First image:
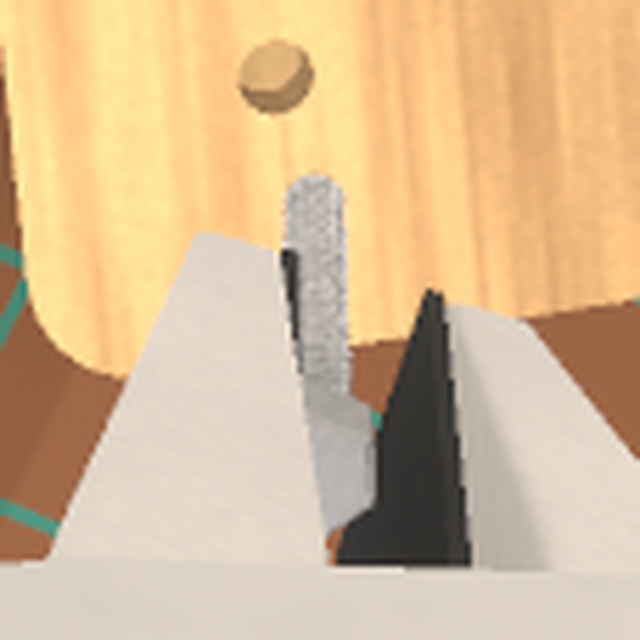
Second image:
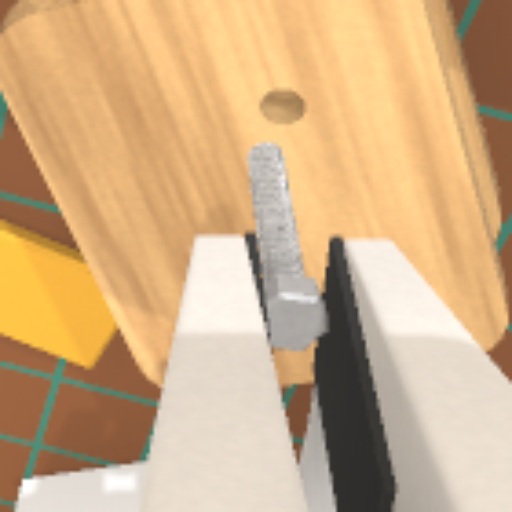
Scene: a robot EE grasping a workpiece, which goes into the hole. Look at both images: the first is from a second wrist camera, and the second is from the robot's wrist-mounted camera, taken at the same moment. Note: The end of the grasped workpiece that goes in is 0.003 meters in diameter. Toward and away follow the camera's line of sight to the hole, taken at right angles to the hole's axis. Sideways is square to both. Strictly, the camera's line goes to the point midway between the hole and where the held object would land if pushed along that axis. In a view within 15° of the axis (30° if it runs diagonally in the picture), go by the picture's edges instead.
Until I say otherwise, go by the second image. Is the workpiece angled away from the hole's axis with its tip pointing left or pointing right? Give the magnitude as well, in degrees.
7 deg left

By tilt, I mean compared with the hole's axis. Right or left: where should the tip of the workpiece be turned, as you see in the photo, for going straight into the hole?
right

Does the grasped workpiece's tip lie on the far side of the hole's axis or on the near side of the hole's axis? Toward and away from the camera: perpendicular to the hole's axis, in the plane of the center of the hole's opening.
near side

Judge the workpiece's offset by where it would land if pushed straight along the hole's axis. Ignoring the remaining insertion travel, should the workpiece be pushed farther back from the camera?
Yes.

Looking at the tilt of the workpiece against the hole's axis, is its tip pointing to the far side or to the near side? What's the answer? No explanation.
far side

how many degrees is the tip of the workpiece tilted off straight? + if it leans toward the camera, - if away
-9°
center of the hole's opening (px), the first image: [276, 77]
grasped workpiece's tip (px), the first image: [314, 201]
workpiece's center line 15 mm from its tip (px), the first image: [313, 374]
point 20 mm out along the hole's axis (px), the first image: [346, 218]
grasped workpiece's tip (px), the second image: [265, 157]
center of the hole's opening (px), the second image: [282, 107]
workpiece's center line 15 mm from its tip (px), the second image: [281, 263]
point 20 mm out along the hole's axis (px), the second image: [268, 266]
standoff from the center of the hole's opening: 1.0 cm
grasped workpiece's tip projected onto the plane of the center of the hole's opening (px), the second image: [273, 81]
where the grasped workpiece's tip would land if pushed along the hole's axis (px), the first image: [281, 131]
